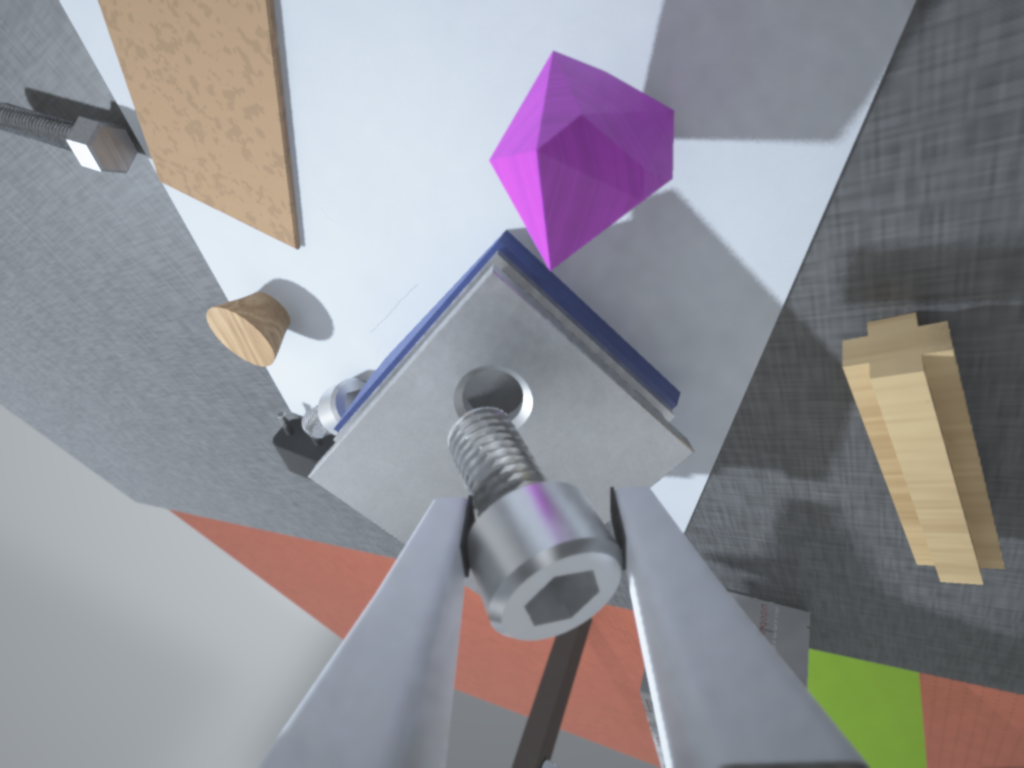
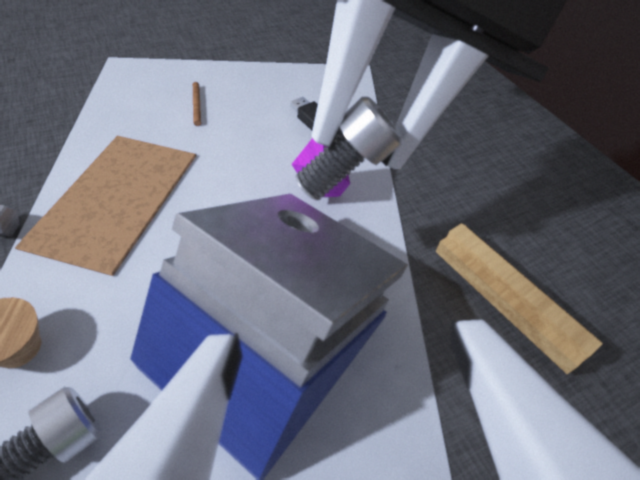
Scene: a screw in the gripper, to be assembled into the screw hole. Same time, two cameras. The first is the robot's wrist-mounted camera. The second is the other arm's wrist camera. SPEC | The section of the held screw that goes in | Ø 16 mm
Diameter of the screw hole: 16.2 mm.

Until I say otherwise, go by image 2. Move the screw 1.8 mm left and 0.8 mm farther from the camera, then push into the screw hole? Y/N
No. That move goes the wrong way. Tilt the screw's back end 25° left and 4° farther from the camera, pivoting on its leading end. Shift the screw 1.8 mm right and 0.8 mm farther from the camera. Then push it straight in.
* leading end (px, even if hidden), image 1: (479, 433)
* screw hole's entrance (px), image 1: (492, 401)
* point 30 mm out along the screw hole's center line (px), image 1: (483, 464)
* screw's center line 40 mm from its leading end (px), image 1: (551, 575)
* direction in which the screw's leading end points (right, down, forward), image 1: [-0.35, -0.54, 0.77]
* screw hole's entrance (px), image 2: (298, 220)
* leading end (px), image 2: (307, 187)
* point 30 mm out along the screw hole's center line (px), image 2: (322, 160)
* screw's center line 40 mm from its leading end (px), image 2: (376, 125)
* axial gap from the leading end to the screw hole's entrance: 16.6 mm
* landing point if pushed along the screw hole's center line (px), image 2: (294, 219)
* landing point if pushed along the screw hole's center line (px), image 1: (485, 402)
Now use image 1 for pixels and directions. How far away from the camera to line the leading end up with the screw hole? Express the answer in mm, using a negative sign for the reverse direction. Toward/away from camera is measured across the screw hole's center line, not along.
-0.5
